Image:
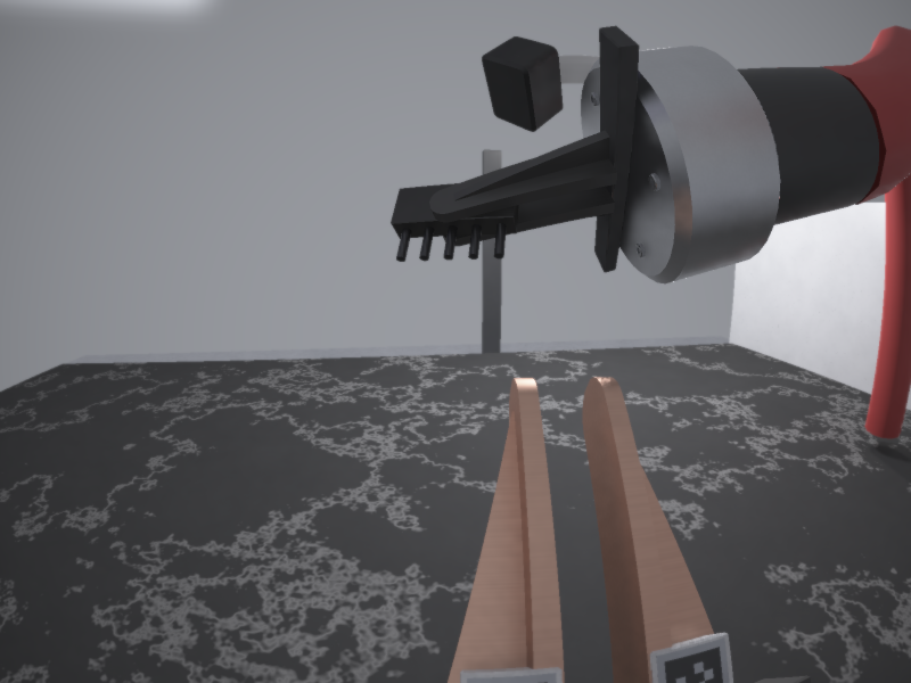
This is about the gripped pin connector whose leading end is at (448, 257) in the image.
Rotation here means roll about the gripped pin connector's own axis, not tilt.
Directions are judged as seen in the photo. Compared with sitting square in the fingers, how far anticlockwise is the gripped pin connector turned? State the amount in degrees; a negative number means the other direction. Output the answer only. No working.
0
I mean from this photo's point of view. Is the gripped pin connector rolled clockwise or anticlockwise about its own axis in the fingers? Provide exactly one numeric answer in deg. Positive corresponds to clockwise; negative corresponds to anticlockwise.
0
